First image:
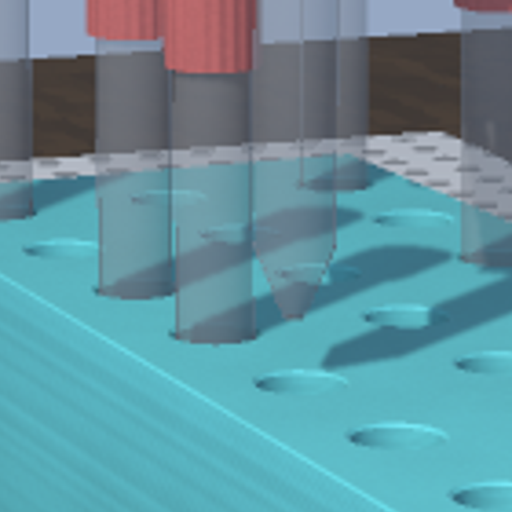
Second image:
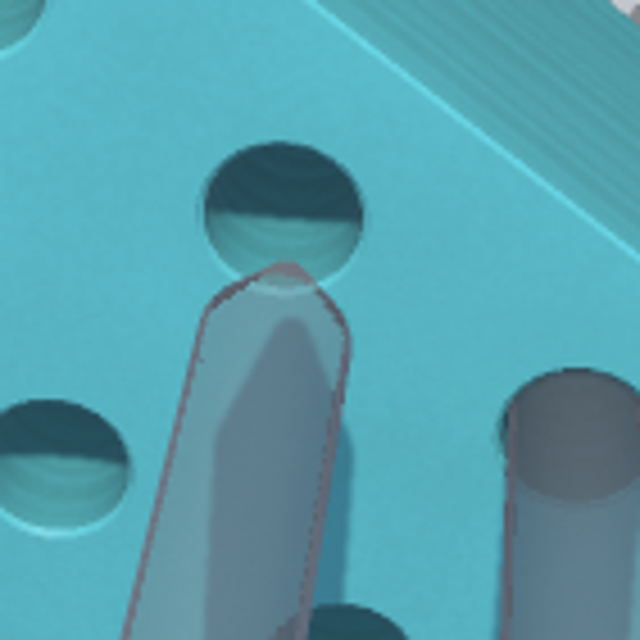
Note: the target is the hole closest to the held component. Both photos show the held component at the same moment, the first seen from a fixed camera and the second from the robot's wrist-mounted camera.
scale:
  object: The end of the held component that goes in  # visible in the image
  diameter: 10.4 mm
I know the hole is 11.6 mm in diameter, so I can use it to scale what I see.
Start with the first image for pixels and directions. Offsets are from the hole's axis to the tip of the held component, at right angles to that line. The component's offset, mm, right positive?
-1 mm
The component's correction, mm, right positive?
1 mm
